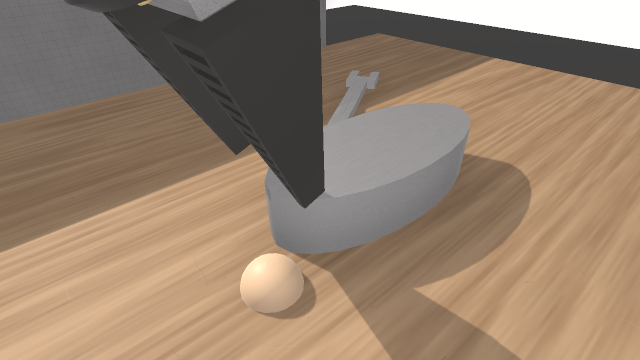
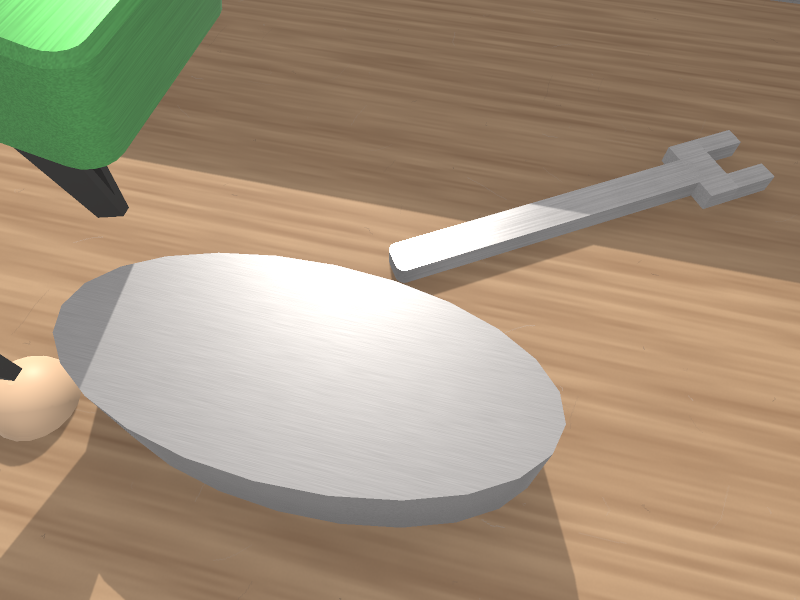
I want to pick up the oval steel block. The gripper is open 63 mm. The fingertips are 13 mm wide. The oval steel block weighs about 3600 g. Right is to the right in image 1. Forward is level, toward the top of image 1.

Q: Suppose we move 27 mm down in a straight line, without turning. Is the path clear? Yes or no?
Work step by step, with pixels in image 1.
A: Path of the gripper's tip: (274, 169) to (278, 207)
Height above the table: 52 mm to 25 mm
Nothing is in the way.
Answer: Yes
